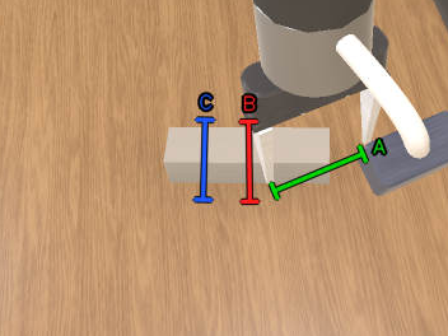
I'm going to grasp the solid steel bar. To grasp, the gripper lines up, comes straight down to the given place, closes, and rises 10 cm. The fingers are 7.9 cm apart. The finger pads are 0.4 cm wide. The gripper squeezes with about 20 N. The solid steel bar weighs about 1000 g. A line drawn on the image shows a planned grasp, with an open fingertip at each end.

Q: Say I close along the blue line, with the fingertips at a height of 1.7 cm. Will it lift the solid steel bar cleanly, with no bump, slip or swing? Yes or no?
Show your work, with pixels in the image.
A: Open fingertips: (205, 119) and (203, 199)
Way in: clear.
The fingers overlap it by 1.2 cm from their tips.
Width at the pads: 3.4 cm
Once gripped, the pads press on it head-on.
Weight: about 1000 g
Center of mass: (249, 155), 3.6 cm horizontally from the middle of where it's gripped
That's more twist than the pads can resist.
Answer: No
